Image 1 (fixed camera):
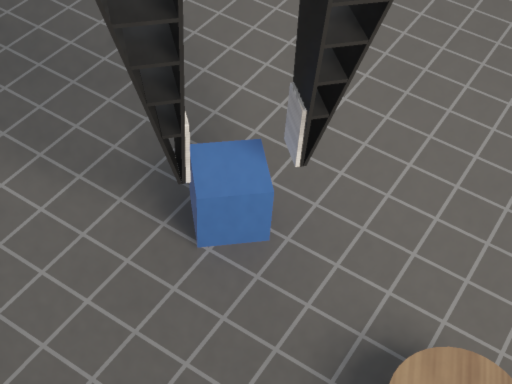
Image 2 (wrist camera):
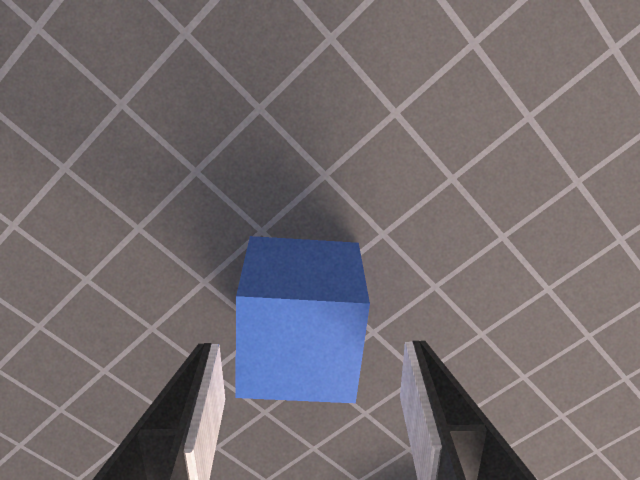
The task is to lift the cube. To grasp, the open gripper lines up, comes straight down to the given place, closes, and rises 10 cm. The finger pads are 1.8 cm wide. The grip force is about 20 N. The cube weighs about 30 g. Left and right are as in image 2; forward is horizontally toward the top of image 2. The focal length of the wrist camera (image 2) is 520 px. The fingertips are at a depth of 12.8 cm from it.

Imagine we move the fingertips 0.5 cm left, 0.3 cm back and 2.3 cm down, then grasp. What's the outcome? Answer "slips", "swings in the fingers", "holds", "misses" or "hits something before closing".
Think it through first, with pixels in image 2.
Open fingertips: (218, 324) and (371, 323)
Their height above the table: 1.4 cm
Way in: clear.
The fingers overlap it by 1.8 cm from their tips.
Width at the pads: 3.2 cm
Once gripped, the pads press on it head-on.
Weight: about 30 g
Center of mass: (300, 316), 0.4 cm horizontally from the middle of where it's gripped
The pads can hold that.
Answer: holds
